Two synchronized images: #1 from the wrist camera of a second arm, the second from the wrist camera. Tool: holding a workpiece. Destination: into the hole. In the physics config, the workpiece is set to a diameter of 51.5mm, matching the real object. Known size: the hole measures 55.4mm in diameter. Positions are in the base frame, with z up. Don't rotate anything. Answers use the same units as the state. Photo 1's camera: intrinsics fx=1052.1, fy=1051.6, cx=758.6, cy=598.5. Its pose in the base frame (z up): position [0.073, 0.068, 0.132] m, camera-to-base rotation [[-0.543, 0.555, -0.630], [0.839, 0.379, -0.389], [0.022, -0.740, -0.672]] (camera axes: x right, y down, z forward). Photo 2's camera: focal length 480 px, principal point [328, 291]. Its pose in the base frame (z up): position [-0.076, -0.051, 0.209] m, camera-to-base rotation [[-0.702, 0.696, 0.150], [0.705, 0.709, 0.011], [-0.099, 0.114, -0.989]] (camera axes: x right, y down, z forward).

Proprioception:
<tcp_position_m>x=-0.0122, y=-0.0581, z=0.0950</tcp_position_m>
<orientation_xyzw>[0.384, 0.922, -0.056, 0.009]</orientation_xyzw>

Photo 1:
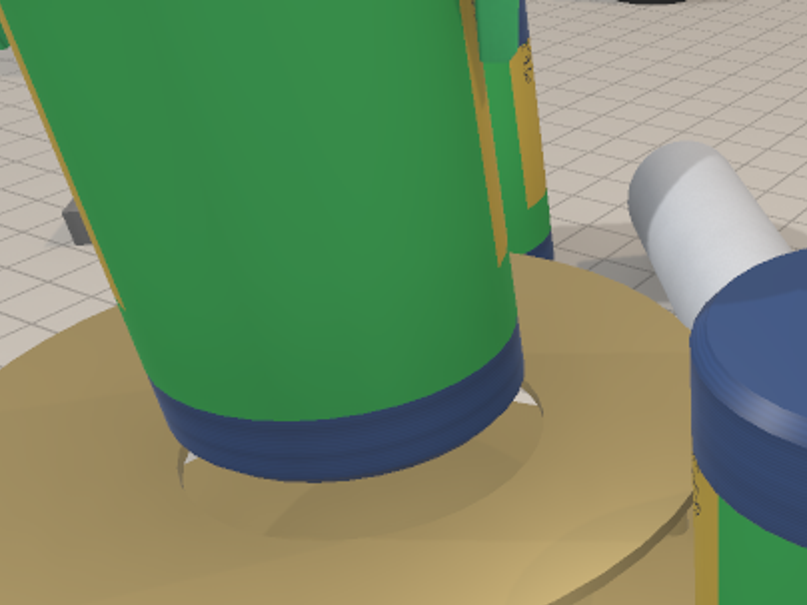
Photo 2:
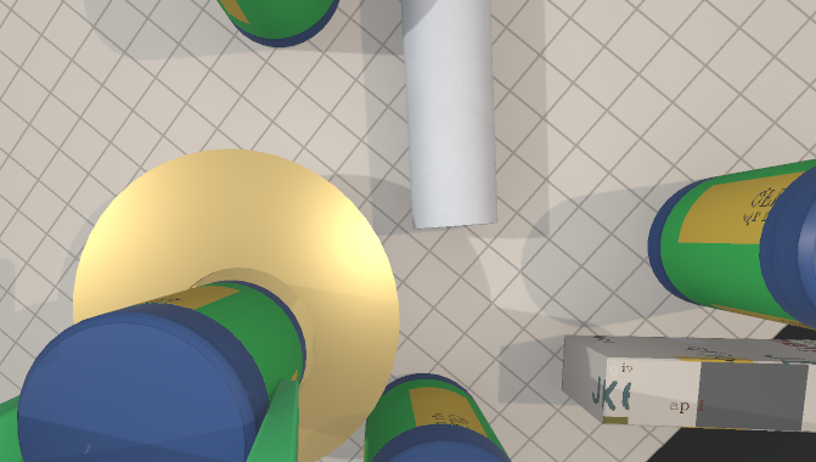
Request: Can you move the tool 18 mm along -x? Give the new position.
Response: x=-0.0302, y=-0.0581, z=0.0950

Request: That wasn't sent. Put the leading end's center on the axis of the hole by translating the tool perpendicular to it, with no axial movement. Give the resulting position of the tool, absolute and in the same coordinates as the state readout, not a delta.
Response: x=-0.0133, y=-0.0593, z=0.0950
